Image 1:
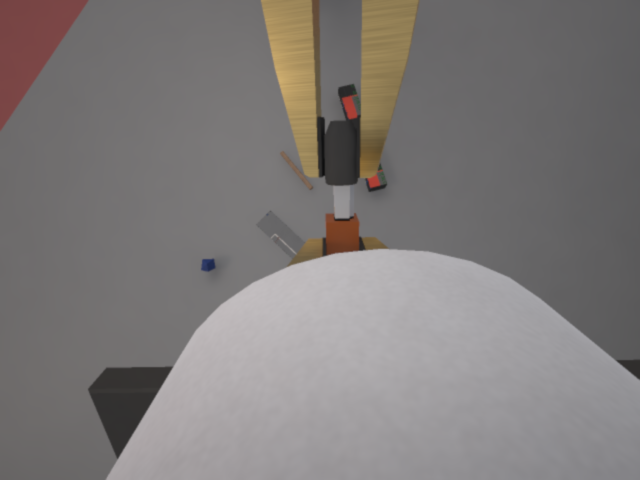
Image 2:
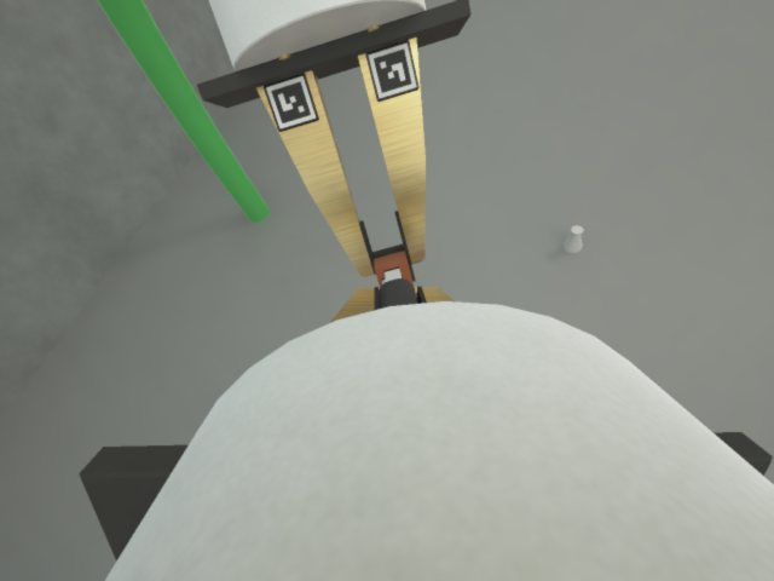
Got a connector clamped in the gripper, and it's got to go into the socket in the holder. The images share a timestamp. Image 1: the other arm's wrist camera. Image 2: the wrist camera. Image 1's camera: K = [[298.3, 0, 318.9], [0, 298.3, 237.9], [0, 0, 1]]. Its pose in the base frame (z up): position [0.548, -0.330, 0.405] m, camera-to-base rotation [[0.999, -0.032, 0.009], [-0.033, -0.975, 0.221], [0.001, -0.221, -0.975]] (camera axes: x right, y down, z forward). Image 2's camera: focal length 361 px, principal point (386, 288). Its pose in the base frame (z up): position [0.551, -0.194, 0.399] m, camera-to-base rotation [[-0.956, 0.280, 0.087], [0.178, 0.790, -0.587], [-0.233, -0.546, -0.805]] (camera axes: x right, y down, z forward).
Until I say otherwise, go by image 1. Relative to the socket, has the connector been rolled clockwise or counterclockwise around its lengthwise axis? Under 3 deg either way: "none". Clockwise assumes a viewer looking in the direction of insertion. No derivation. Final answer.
none

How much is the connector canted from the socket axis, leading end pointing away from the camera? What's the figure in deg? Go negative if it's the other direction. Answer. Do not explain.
0

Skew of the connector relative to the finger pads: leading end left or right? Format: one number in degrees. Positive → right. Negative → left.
0
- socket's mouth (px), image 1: (341, 217)
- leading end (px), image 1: (341, 215)
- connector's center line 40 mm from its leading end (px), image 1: (341, 123)
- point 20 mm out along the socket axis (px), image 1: (341, 174)
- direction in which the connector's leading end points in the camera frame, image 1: [0.03, 0.94, 0.34]
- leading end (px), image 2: (395, 282)
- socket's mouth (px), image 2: (395, 281)
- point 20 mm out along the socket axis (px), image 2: (397, 299)
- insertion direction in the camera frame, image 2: [-0.02, -0.37, 0.93]
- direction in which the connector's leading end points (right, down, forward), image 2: [-0.03, -0.37, 0.93]
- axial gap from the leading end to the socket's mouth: 1.0 mm
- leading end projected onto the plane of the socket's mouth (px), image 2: (395, 281)
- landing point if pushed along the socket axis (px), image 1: (341, 217)
